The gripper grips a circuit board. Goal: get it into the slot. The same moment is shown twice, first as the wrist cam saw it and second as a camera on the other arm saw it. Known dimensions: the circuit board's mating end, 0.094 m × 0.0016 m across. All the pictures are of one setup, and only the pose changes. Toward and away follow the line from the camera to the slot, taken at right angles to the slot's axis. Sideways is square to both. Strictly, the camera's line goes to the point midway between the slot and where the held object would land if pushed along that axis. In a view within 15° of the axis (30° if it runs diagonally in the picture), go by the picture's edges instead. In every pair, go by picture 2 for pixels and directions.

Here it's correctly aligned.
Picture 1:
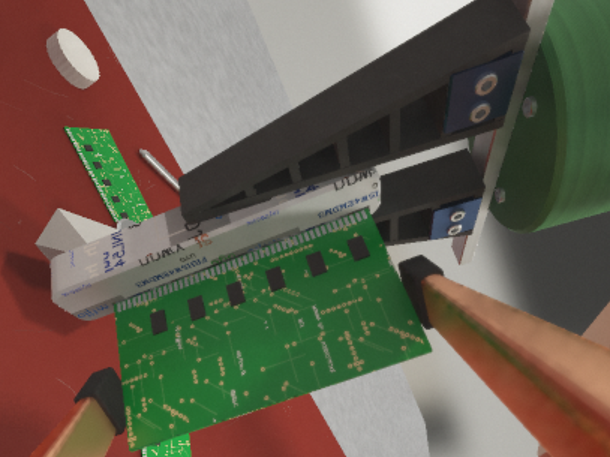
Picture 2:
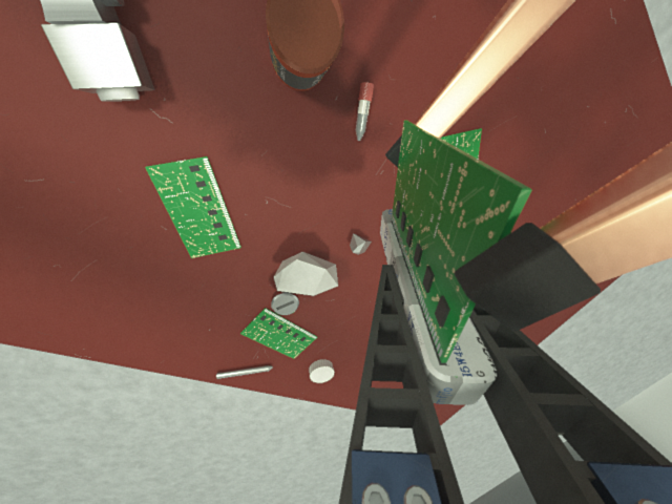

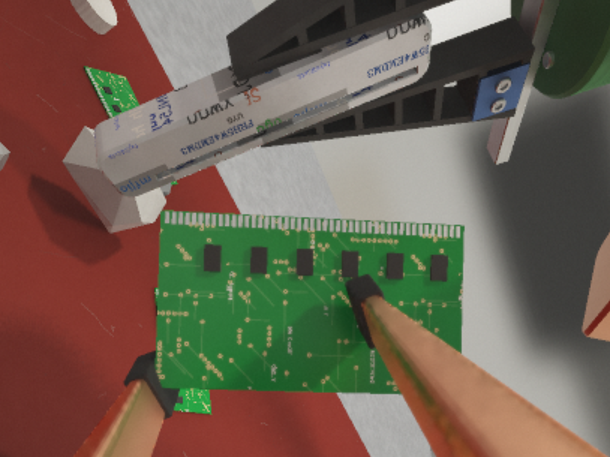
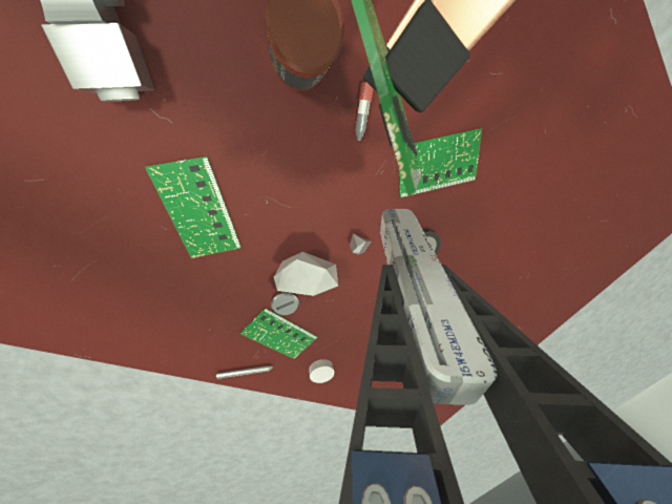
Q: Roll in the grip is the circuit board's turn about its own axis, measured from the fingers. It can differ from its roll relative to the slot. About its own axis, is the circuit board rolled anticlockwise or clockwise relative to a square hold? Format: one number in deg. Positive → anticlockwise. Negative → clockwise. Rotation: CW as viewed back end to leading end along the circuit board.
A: -11
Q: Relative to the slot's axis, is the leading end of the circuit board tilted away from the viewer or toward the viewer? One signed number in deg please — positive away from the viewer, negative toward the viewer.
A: -15
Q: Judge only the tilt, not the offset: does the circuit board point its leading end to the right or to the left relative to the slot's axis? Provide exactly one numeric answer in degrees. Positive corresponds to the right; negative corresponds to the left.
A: 25
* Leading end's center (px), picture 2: (417, 181)
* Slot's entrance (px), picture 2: (409, 265)
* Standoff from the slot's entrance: 0.039 m

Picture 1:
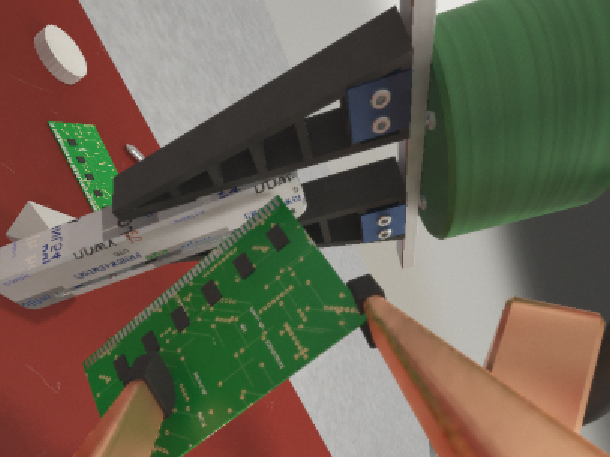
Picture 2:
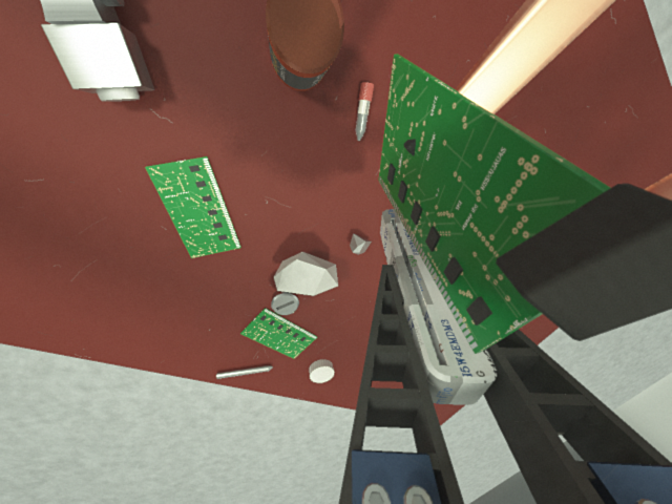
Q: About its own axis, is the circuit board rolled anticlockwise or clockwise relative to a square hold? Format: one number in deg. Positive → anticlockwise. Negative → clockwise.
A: 13
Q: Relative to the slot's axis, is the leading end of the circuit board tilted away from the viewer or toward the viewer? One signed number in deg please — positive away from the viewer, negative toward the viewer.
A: 15
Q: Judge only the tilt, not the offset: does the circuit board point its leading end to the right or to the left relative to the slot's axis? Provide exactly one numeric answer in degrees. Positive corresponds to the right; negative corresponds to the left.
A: -5
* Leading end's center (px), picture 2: (414, 242)
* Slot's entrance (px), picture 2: (409, 265)
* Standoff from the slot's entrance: 0.013 m

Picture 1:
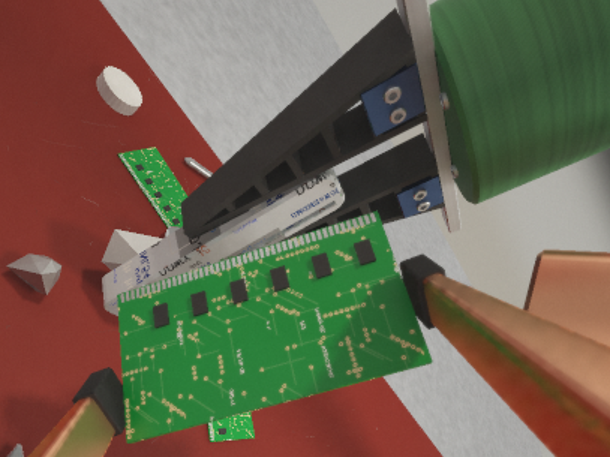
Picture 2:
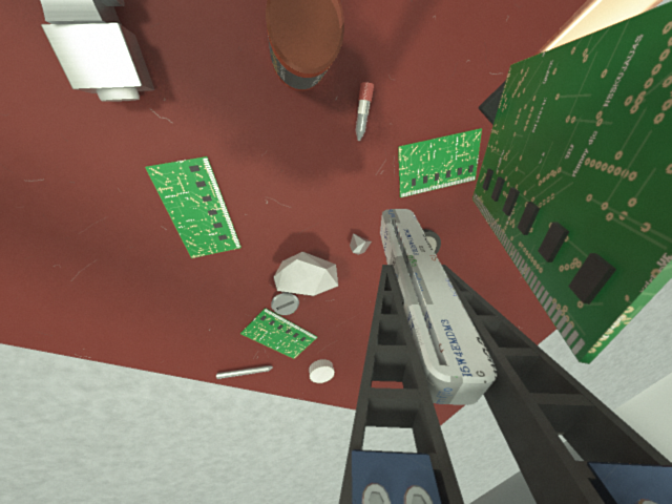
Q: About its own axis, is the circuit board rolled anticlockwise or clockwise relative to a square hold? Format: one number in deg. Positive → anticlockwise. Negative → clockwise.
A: 0
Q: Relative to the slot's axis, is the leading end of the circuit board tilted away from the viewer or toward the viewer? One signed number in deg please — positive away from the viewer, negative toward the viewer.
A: -3
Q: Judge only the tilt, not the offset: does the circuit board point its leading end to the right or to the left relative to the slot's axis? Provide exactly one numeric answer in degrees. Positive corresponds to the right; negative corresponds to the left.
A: 3
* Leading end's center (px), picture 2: (503, 243)
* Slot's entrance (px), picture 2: (409, 265)
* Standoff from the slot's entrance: 0.022 m

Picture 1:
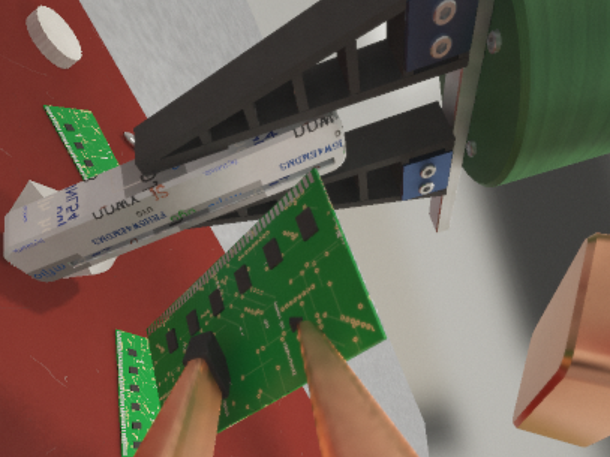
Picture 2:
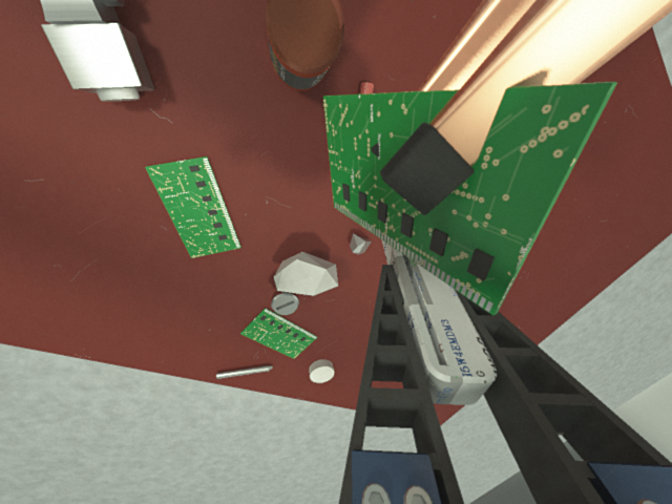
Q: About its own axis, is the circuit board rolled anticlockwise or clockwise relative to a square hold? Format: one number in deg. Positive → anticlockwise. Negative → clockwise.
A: 32
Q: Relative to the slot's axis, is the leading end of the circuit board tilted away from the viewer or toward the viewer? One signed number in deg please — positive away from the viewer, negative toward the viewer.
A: 1
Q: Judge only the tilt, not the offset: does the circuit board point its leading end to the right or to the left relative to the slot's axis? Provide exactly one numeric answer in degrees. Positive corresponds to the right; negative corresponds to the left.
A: 3
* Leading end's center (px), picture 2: (387, 242)
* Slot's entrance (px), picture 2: (409, 265)
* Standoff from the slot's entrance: 0.013 m
